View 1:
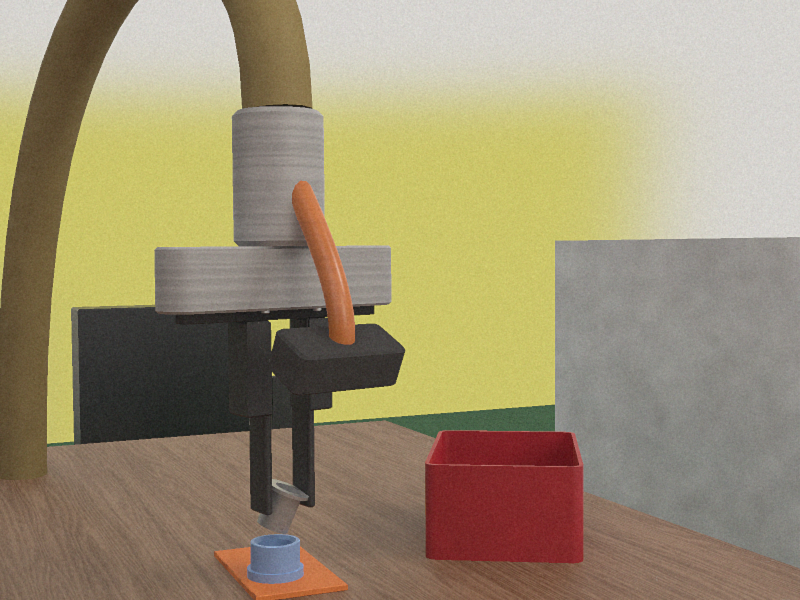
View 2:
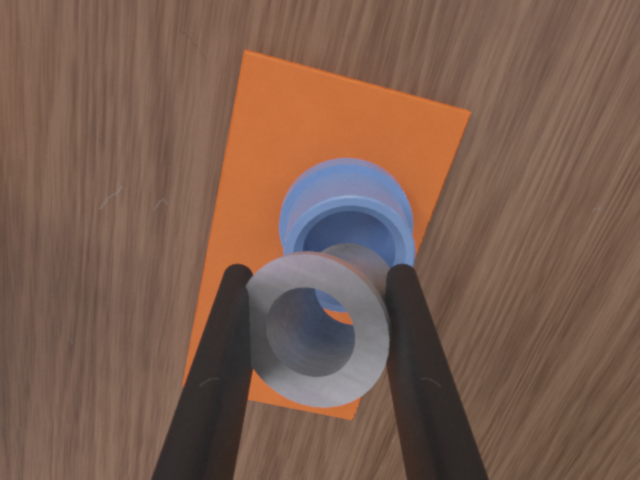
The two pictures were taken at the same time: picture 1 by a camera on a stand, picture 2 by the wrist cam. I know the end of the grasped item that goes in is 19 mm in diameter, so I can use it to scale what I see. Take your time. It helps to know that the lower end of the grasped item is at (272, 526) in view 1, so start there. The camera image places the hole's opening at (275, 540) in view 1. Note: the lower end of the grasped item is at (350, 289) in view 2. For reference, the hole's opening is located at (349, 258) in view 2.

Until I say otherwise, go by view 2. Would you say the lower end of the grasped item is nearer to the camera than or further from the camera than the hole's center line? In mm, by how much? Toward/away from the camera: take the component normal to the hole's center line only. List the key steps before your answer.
View 2: leading end at (350, 289), hole at (349, 258)
View 1: leading end at (272, 526), hole at (275, 540)
Let g be the gap along the axis, d the offset away from view 2's camera, and s the offset to the right in view 2
s ≈ -0.5 mm
In view 2 it looks 6.2 mm out along the axis: 0.47 g + 0.89 d = 6.2
In view 1 it looks 7.8 mm out along the axis: 0.97 g + 0.21 d - 0.16 s = 7.8
Solving: g = 7.3 mm, d = 3.1 mm
Answer: 3.1 mm further
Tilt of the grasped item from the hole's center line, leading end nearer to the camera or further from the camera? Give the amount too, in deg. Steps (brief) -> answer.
Leading end at (350, 289)
20 mm back along its center line: (316, 324)
If it were straight, that would be at (356, 351)
The difference has a component of 24.9 px nearer to the camera
At about 4.96 px/mm, that's 24.9 / 4.96 = 5.0 mm
Its back end leans asin(5.0 / 20) = 14° that way, so its leading end points further from the camera
Answer: 14° further
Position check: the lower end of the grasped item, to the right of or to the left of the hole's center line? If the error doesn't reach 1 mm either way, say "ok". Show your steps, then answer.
Leading end at (350, 289), hole at (349, 258)
Gap along the axis ≈ 7.3 mm
Pushed straight in, it lands at (348, 271)
Its miss has a component of 2.6 px to the left
Scale that way ≈ 4.7 px/mm
Offset = 2.6 / 4.7 = 0.6 mm
Answer: ok
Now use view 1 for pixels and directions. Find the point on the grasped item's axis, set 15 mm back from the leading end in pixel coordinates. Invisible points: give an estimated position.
(282, 502)
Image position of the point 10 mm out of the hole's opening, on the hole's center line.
(274, 523)
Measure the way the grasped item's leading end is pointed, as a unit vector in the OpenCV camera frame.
[-0.38, 0.92, 0.01]
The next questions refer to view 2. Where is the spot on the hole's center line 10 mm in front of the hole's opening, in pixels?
(352, 282)
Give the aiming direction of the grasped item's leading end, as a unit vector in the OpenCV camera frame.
[0.33, -0.20, 0.92]
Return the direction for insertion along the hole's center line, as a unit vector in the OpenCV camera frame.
[0.00, -0.43, 0.90]
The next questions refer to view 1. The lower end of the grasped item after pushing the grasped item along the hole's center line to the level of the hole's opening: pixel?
(272, 539)
